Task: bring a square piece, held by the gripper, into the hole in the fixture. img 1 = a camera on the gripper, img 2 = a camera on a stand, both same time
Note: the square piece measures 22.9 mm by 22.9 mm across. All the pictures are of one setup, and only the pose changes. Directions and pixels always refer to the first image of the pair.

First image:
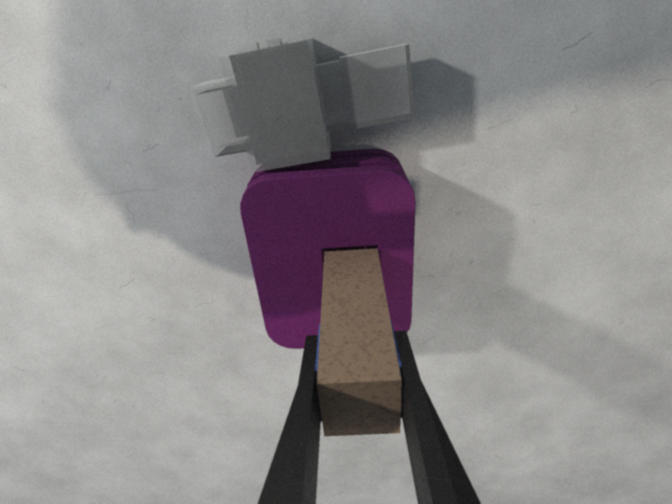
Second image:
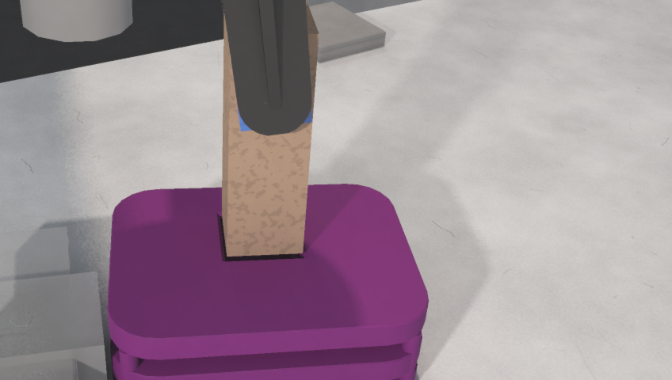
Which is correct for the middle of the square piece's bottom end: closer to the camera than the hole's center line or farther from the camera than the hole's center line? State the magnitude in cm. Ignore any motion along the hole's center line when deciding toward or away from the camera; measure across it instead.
0.00 cm

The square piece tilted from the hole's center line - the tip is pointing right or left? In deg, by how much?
0.0°
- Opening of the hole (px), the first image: [352, 271]
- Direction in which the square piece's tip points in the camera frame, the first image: [0.00, -0.50, 0.87]

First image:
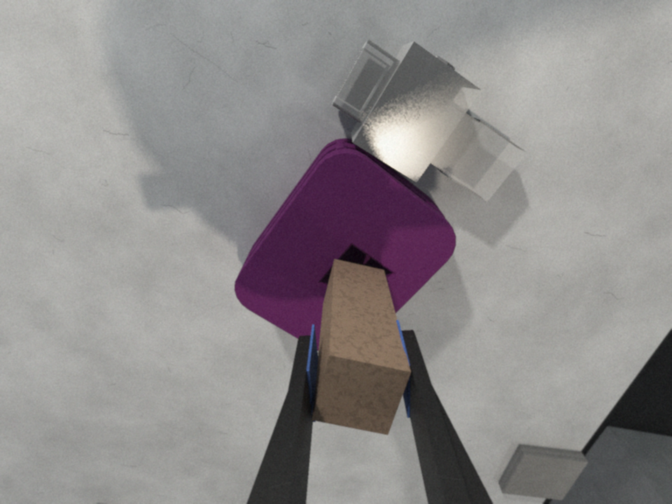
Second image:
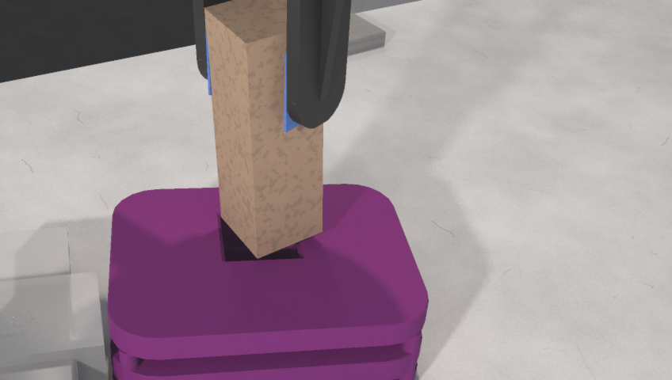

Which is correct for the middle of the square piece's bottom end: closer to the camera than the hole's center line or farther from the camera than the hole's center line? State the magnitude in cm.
0.25 cm farther
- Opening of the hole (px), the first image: [356, 278]
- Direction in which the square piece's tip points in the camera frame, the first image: [0.02, -0.34, 0.94]

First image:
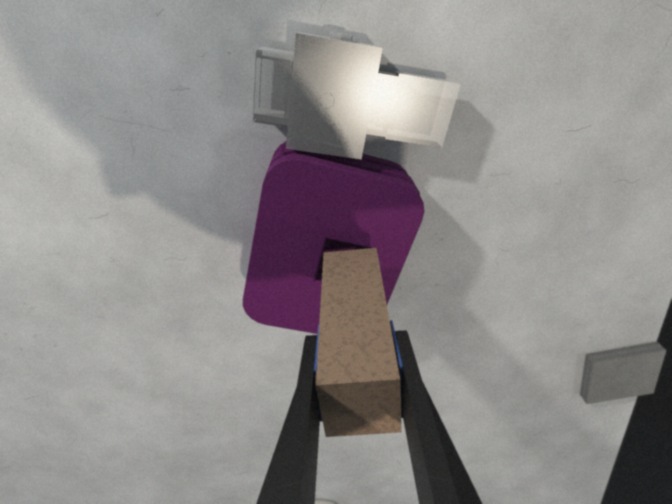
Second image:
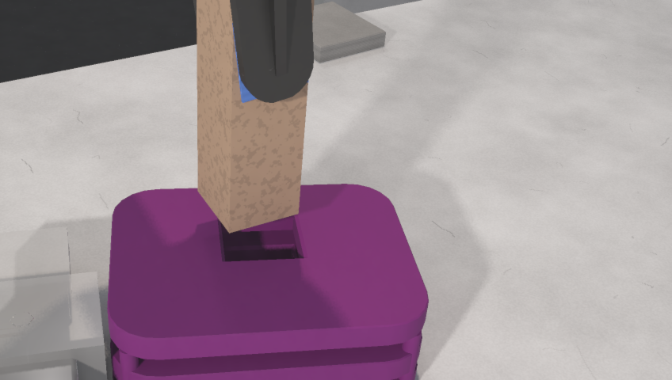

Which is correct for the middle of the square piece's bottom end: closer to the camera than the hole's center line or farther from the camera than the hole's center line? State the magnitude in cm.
0.35 cm closer

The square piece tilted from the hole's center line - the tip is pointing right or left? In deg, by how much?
1.8° right
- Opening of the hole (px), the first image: [345, 265]
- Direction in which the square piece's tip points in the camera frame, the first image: [0.00, -0.50, 0.87]

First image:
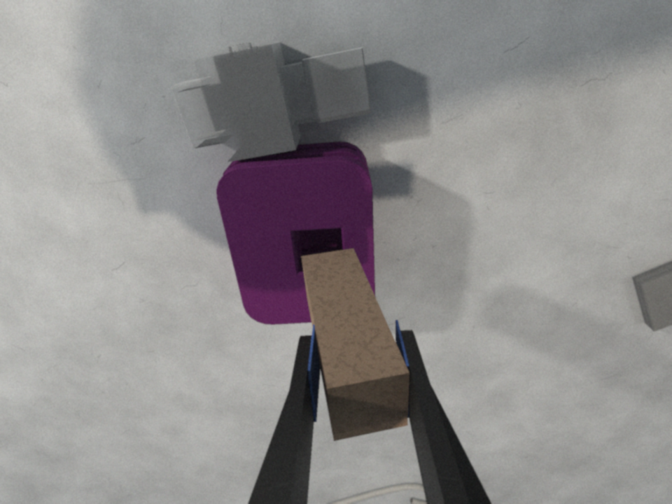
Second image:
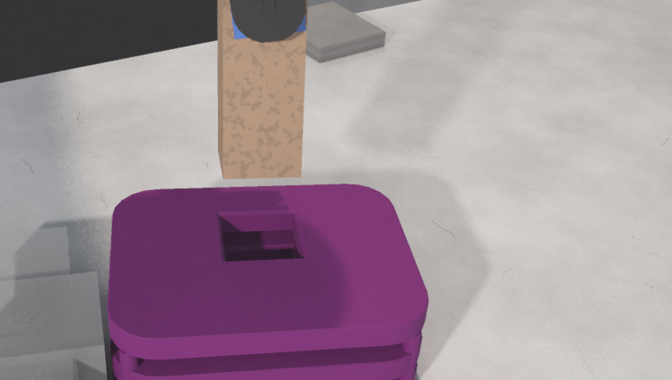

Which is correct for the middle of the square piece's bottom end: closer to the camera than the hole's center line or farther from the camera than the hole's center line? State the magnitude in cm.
0.18 cm closer

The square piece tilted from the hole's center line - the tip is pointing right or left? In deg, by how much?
10.2° left
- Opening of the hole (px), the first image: [319, 251]
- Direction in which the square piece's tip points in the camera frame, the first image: [-0.17, -0.48, 0.86]

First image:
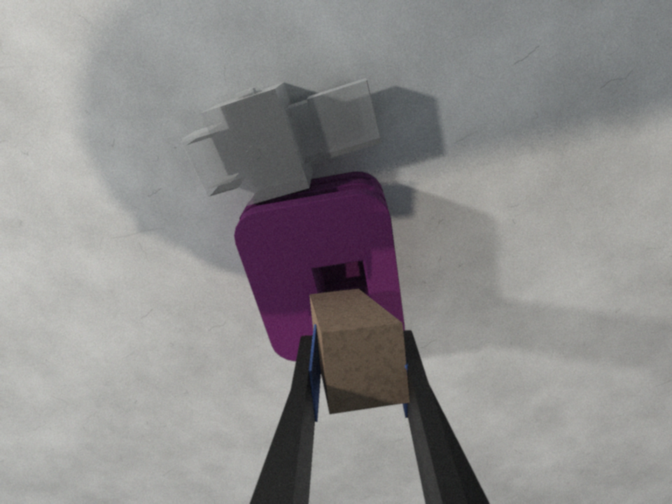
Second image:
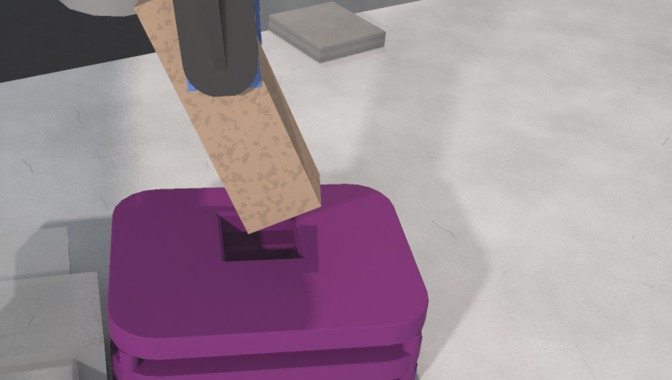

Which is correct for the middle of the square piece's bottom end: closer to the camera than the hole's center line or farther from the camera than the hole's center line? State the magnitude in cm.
0.70 cm farther

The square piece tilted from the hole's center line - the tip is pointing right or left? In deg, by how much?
7.0° left
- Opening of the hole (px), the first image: [342, 286]
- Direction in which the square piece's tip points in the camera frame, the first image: [-0.11, -0.04, 0.99]

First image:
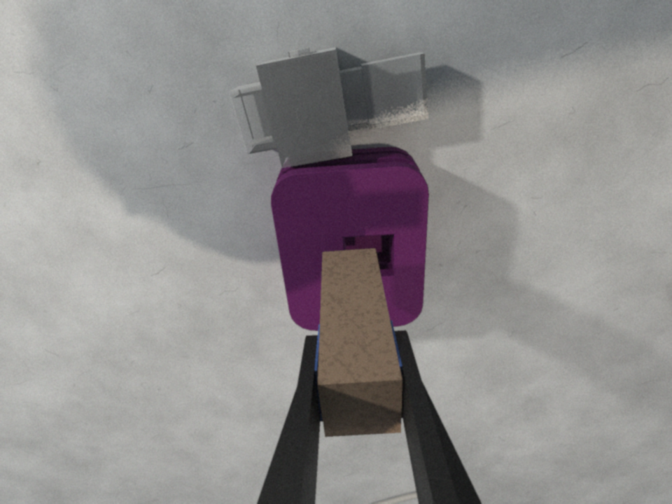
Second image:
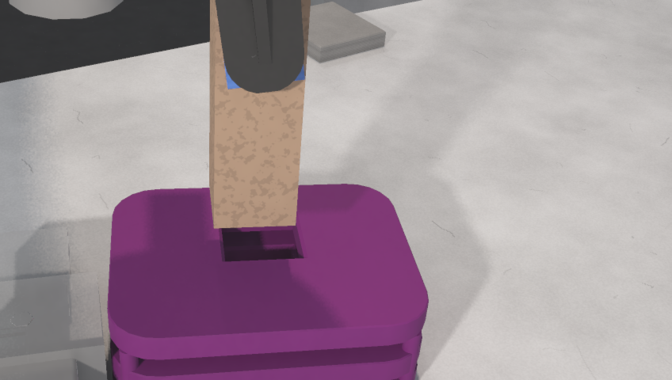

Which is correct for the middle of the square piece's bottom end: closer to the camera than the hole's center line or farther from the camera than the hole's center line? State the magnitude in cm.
0.50 cm closer

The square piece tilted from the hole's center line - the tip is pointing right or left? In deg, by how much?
0.9° left
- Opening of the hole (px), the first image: [370, 258]
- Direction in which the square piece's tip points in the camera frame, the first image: [-0.01, -0.50, 0.86]
